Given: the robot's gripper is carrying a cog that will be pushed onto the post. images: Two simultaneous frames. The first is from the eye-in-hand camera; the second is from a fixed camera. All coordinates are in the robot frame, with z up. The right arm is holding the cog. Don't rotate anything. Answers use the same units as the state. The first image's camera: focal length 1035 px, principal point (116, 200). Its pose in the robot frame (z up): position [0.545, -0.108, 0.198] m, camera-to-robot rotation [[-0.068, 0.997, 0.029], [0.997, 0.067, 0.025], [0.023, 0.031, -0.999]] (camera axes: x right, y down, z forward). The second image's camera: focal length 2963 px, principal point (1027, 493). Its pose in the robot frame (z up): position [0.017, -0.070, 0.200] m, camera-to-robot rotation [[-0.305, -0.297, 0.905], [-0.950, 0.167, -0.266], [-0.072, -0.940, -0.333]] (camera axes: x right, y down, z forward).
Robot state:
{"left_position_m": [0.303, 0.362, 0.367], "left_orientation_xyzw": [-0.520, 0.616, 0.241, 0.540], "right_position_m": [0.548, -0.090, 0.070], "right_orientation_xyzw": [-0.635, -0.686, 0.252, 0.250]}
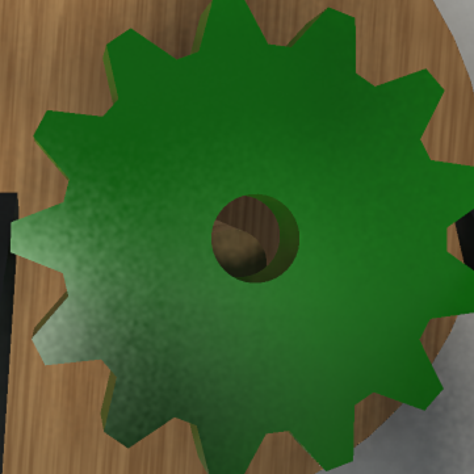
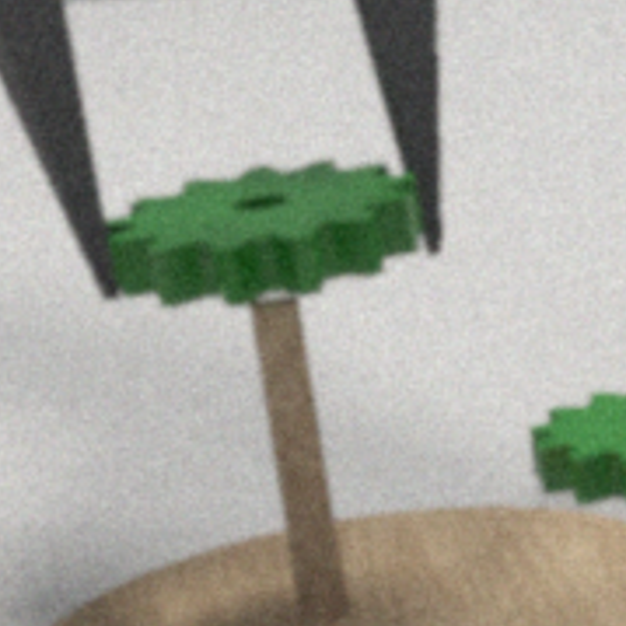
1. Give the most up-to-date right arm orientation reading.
[-0.635, -0.686, 0.252, 0.250]
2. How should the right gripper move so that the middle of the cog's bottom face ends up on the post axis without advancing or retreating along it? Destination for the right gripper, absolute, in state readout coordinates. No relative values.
[0.552, -0.089, 0.070]
